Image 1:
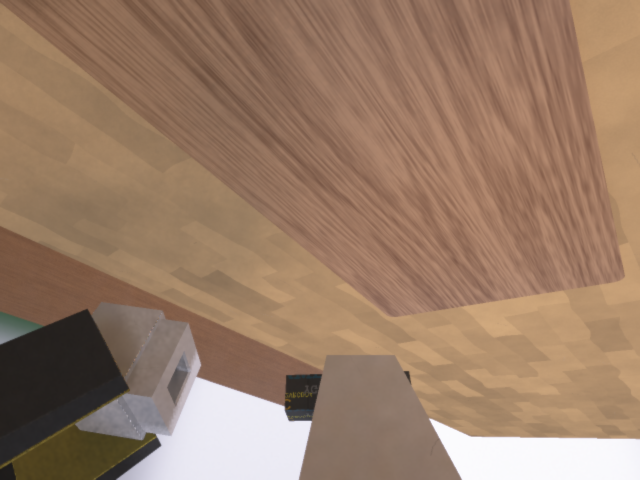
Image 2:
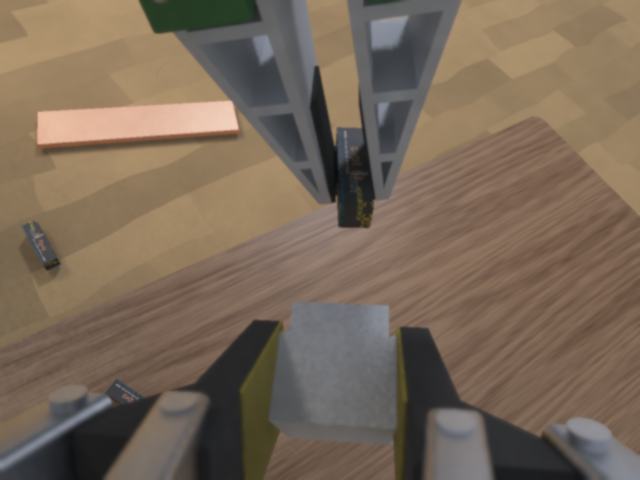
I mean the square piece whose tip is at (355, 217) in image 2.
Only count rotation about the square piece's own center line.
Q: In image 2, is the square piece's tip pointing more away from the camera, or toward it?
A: Toward
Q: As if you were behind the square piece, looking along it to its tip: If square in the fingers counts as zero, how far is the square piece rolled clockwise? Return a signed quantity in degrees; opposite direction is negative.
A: -12.4
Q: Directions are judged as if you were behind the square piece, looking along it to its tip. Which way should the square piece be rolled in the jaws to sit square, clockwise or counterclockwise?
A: Clockwise
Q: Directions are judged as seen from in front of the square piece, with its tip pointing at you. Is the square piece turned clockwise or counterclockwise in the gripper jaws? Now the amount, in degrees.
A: Clockwise, 12.4°
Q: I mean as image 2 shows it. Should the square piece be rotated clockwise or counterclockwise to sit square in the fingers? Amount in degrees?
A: Counterclockwise, 12.4°
